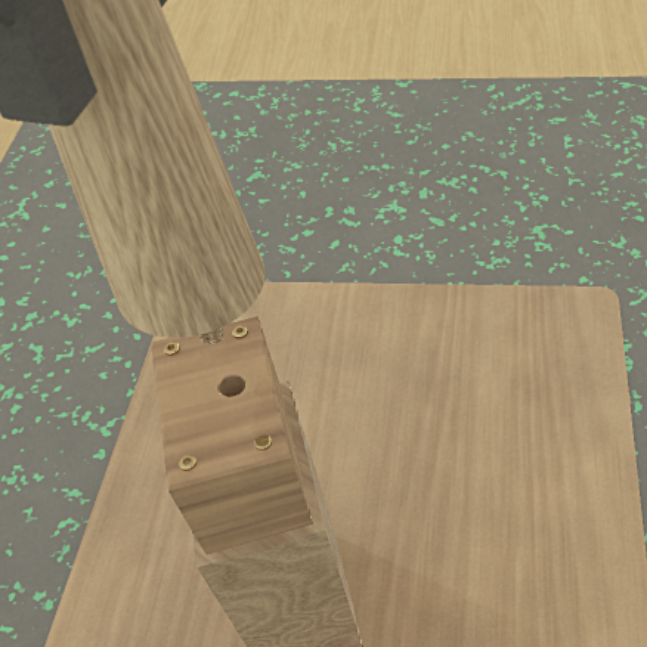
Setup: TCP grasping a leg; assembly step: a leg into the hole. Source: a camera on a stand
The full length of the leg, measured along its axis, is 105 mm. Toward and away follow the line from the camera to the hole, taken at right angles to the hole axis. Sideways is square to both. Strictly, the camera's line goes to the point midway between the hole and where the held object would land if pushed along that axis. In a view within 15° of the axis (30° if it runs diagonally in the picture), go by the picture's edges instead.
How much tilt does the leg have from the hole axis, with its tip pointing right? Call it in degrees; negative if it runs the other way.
0
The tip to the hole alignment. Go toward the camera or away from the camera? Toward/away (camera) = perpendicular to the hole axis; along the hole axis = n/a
Toward
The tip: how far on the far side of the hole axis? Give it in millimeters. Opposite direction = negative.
6
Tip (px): (212, 336)
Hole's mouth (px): (231, 385)
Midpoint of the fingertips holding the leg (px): (98, 46)
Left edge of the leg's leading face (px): (201, 340)
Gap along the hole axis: 13 mm
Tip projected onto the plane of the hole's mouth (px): (225, 369)
